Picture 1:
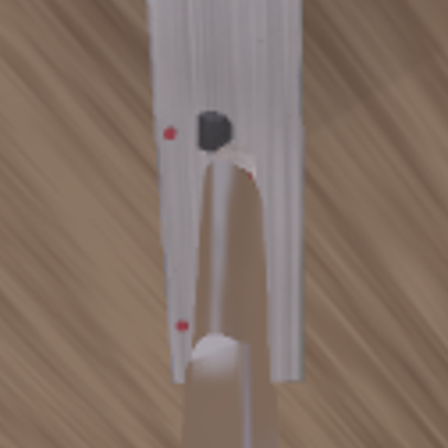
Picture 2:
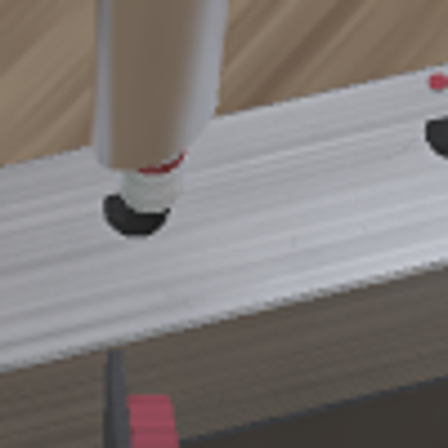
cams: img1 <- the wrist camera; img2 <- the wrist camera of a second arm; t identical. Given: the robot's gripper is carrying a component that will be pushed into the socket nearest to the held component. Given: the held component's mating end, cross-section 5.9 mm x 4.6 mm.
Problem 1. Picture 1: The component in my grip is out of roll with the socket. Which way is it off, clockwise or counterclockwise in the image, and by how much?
Counterclockwise, by 22°.

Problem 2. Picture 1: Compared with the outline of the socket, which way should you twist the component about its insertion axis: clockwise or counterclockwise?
Twist it clockwise.

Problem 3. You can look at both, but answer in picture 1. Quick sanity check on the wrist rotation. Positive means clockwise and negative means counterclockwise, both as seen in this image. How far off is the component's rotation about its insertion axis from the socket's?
-22°

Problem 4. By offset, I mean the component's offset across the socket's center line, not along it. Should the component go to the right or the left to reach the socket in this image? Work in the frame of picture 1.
The left

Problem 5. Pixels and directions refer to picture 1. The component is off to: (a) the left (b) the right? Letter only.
b
